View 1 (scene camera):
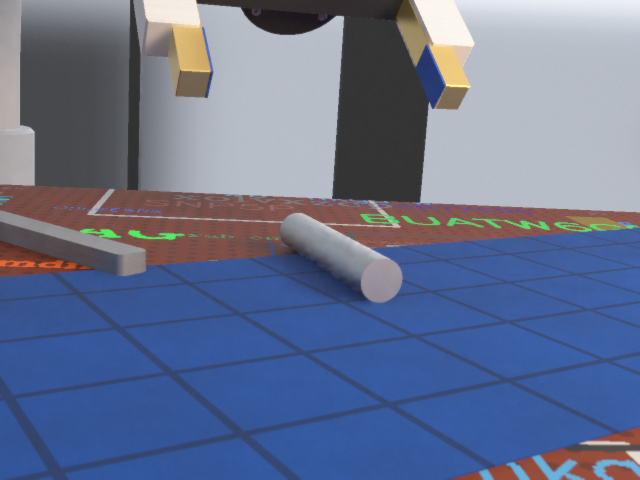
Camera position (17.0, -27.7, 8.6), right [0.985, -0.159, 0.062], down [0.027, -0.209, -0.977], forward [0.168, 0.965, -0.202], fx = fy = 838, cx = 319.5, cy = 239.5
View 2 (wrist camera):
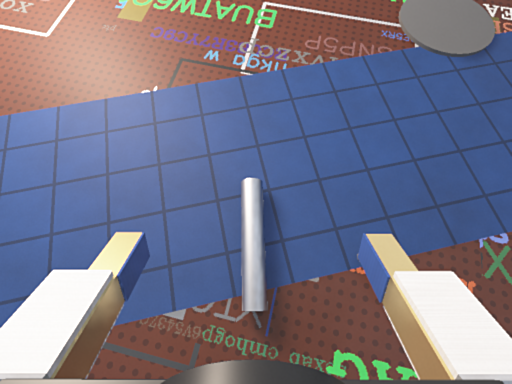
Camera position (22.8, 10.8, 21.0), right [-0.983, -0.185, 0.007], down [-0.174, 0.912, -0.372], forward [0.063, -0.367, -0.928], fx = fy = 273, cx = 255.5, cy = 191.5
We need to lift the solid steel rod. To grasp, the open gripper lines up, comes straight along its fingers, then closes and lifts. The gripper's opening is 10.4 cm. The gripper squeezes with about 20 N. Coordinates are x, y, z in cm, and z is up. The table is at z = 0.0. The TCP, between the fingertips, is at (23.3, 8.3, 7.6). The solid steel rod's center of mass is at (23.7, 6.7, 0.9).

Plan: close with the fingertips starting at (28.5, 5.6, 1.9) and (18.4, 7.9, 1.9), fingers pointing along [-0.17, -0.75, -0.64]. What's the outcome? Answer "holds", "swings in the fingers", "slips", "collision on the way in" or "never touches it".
slips
